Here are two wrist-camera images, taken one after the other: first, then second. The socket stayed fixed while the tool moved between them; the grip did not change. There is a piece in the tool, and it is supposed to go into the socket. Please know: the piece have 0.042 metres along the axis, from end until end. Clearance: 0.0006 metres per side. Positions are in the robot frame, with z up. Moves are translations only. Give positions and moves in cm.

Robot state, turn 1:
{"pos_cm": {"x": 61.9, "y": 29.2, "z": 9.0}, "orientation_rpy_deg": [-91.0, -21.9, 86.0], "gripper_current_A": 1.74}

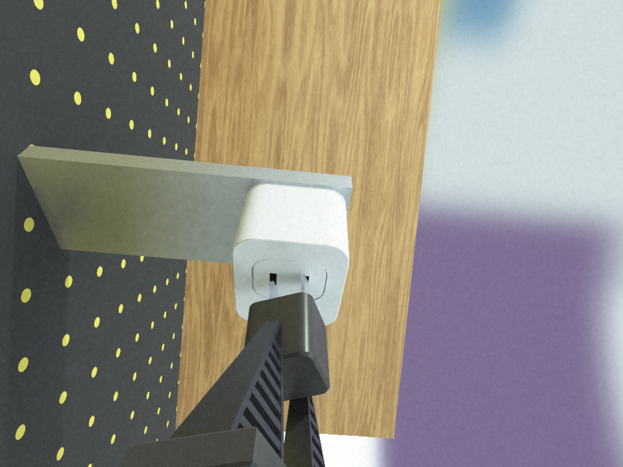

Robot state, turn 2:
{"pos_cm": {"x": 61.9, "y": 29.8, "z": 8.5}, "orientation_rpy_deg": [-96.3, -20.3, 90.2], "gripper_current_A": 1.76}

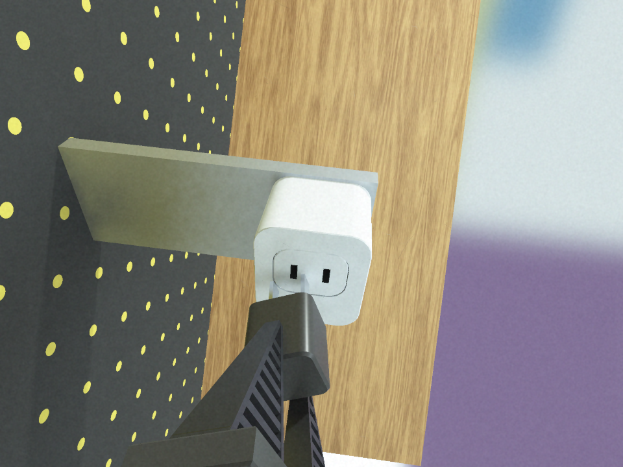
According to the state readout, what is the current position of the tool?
{"x": 61.9, "y": 29.8, "z": 8.5}
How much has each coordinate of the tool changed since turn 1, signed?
{"x": 0.0, "y": 0.6, "z": -0.5}
